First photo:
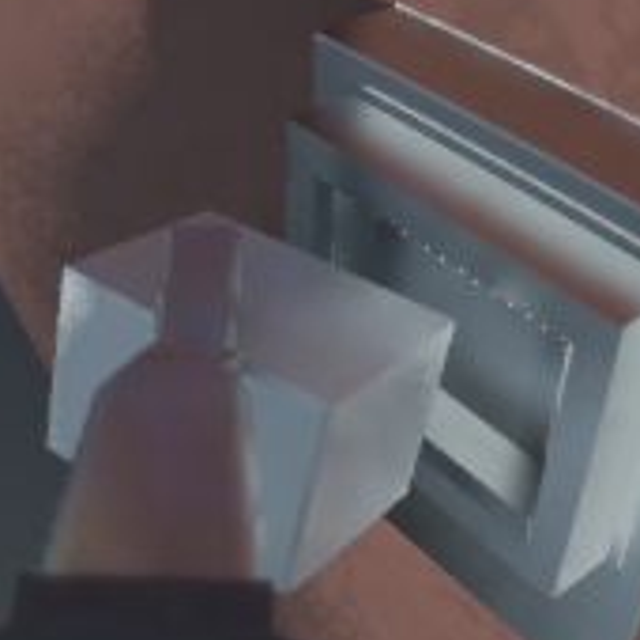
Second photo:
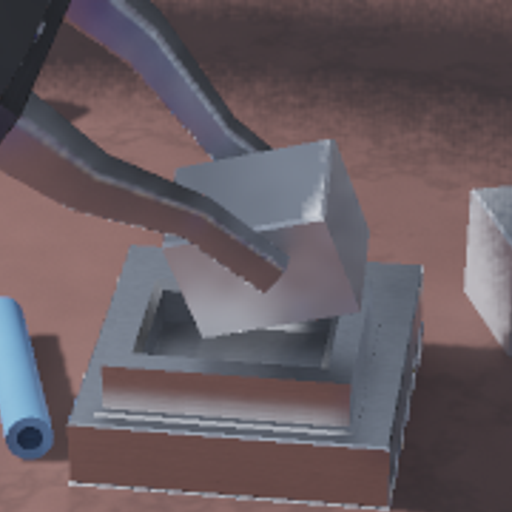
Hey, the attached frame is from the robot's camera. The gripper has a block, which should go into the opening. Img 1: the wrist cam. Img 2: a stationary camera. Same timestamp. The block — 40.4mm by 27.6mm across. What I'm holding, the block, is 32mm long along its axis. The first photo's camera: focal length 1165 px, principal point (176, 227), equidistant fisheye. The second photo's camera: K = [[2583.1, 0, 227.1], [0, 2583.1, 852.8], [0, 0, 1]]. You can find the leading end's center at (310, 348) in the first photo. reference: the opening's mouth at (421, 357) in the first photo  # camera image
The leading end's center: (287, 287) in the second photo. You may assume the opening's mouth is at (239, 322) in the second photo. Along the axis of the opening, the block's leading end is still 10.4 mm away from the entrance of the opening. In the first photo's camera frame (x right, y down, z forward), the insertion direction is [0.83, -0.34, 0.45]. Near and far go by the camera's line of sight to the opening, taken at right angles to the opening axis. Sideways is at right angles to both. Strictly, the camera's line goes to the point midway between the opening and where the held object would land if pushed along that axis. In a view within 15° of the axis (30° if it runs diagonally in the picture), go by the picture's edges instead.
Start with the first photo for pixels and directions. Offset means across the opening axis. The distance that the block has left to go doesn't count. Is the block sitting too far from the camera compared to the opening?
Yes
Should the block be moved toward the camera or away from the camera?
toward the camera
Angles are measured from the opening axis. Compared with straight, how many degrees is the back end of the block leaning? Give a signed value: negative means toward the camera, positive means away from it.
-21°
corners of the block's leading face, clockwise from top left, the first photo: (216, 215), (451, 321), (405, 482), (191, 369)
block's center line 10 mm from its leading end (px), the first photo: (270, 372)
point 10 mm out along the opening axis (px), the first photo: (368, 386)
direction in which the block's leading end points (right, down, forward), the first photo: [0.63, -0.24, 0.74]
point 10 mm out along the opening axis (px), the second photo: (239, 287)
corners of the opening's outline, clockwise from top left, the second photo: (162, 283), (336, 295), (320, 363), (140, 349)
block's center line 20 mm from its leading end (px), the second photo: (262, 227)
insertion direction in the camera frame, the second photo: [0.01, 0.73, 0.68]
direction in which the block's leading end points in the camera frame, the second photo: [0.32, 0.55, 0.77]
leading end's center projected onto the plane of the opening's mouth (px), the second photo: (287, 324)
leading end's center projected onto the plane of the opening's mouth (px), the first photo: (365, 319)
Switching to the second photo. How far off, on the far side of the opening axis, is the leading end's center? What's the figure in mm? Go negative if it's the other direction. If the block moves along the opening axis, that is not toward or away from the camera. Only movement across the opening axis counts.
-1
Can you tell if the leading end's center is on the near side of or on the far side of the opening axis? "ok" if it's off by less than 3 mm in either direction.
ok
